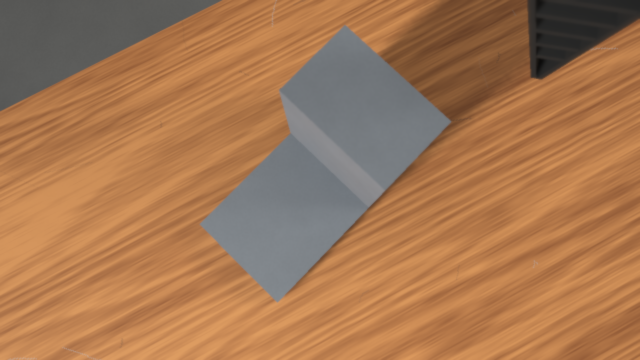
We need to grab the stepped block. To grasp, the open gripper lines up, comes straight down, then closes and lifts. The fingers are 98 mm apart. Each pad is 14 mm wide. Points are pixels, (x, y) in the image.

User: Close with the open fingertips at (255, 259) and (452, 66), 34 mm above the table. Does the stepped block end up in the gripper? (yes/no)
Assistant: yes
